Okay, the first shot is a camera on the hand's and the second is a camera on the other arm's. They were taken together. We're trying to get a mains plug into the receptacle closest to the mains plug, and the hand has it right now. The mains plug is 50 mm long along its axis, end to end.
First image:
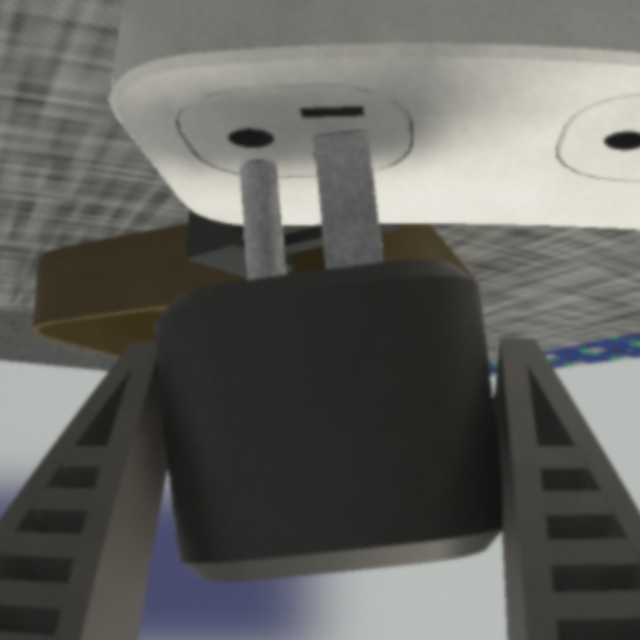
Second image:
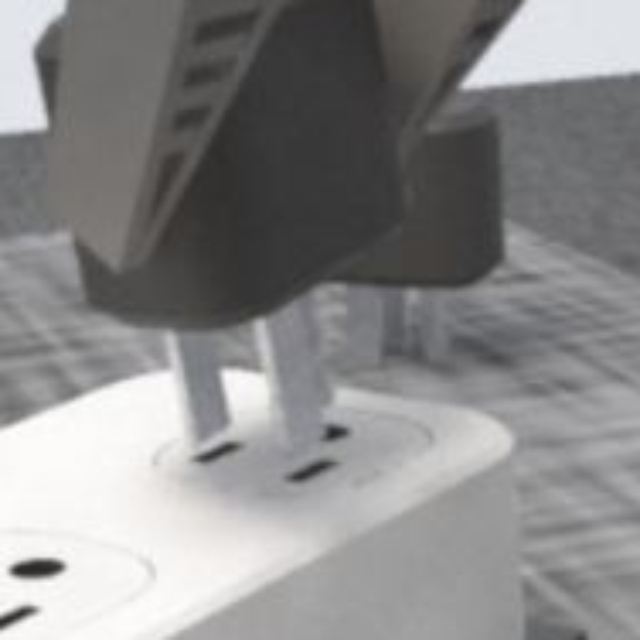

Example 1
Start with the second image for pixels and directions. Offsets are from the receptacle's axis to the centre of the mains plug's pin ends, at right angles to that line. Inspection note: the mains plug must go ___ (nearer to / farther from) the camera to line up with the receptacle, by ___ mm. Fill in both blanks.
Farther from, 1 mm

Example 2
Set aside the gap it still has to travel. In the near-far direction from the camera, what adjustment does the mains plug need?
Move it farther from the camera.
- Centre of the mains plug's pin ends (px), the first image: [304, 158]
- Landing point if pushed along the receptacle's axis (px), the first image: [305, 136]
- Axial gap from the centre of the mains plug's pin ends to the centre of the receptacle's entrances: 3 mm
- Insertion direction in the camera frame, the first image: [0.00, -1.00, 0.06]

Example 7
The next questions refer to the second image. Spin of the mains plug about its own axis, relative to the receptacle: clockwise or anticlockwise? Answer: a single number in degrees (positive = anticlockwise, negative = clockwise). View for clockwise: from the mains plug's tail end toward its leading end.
0.0

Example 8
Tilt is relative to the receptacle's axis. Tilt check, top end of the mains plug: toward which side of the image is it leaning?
Left

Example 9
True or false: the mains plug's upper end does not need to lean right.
false
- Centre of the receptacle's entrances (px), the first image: [296, 136]
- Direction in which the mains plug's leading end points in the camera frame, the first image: [-0.11, -0.99, 0.00]
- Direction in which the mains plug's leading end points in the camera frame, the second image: [0.22, 0.95, 0.21]
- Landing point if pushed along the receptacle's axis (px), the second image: [286, 450]

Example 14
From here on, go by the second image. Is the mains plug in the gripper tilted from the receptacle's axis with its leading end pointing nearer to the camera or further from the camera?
Further

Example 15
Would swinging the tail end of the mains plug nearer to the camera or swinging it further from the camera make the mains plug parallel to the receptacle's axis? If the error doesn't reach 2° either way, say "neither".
Further
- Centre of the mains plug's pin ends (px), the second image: [284, 423]
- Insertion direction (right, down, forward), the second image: [0.10, 0.98, 0.17]
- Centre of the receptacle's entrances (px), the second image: [292, 448]
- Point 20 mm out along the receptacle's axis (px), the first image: [290, 286]
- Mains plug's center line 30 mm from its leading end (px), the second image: [231, 161]

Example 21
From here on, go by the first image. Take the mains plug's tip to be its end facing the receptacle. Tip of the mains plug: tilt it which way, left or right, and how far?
7.0° to the right

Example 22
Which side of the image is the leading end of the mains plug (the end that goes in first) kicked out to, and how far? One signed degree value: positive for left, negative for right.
7.0°

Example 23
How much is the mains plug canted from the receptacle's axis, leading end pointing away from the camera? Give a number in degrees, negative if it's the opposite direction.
-2.4

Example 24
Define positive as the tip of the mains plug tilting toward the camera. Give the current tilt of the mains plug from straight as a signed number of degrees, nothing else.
2.4
